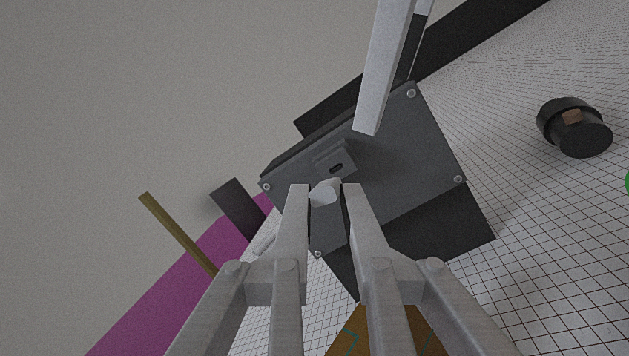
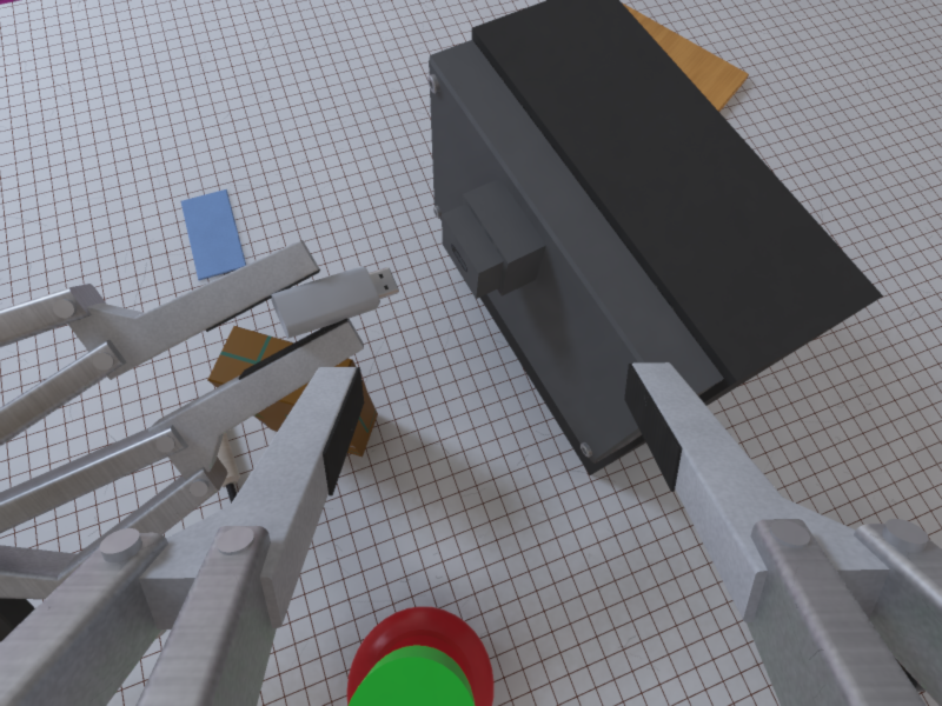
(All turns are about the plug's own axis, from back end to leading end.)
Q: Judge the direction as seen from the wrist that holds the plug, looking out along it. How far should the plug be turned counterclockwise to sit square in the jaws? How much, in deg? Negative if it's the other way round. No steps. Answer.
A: -19
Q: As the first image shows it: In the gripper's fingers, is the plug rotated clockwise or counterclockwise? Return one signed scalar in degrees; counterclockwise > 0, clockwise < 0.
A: 19
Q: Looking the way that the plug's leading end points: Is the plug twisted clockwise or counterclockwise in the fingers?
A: Counterclockwise
